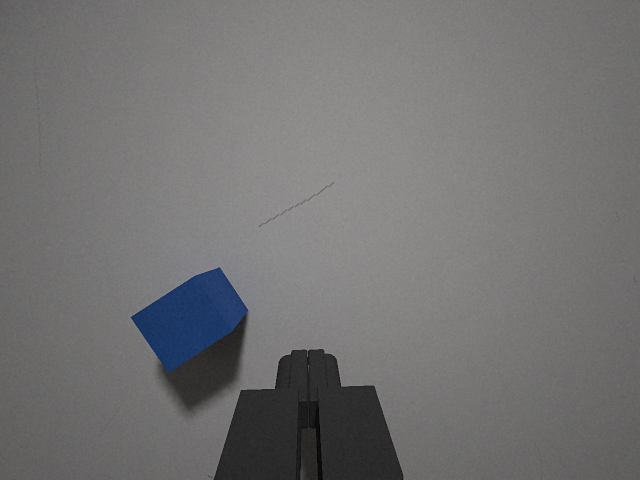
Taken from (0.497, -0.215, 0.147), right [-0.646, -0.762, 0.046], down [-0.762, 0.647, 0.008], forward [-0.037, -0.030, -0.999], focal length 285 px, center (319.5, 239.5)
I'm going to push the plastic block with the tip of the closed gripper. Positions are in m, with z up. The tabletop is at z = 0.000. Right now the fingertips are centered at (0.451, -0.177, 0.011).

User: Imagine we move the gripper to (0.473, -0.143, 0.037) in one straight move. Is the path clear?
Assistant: Yes.
